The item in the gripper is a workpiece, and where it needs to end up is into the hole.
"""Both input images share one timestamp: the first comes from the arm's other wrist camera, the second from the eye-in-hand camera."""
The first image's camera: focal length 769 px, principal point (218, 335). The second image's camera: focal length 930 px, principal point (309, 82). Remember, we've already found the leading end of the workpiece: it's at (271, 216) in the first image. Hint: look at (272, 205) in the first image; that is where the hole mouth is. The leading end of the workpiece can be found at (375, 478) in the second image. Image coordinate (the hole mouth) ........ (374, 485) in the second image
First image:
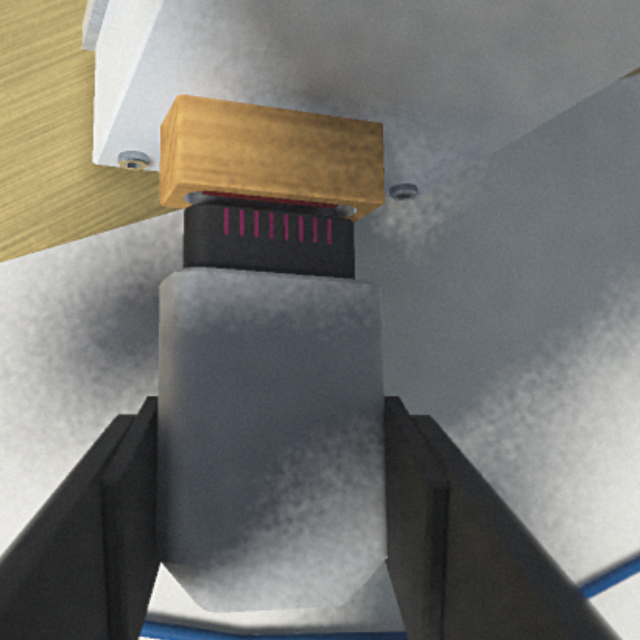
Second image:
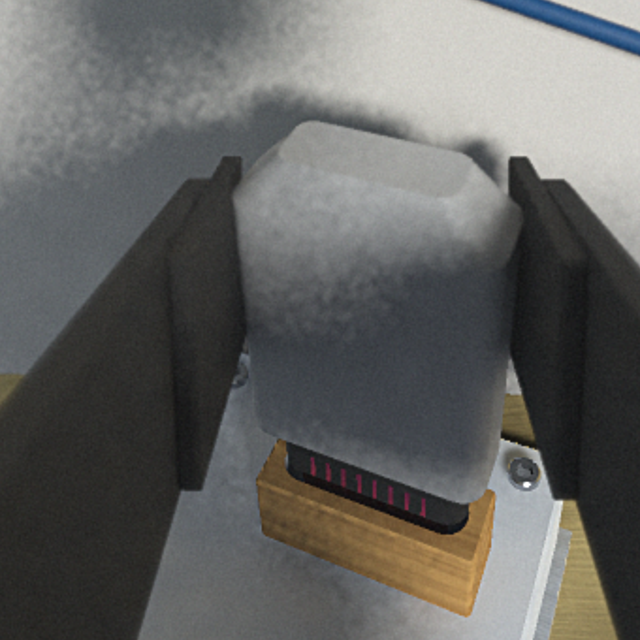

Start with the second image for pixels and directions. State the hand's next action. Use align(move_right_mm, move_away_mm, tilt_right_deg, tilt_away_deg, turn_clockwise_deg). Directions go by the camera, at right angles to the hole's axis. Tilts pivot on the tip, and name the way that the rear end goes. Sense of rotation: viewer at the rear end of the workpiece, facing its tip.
align(-0.2, 0.1, 0, 0, 0)
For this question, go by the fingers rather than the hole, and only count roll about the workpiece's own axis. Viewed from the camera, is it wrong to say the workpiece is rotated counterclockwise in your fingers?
Yes
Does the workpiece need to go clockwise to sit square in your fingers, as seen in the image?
No
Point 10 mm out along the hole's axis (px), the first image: (272, 276)
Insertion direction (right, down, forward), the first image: [0.00, -0.99, 0.16]
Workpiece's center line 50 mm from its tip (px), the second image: (374, 166)
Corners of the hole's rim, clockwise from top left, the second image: (297, 435), (474, 498), (459, 541), (278, 473)
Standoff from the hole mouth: 1.6 mm
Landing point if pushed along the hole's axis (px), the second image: (375, 486)
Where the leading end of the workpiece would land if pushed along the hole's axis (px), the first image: (270, 205)
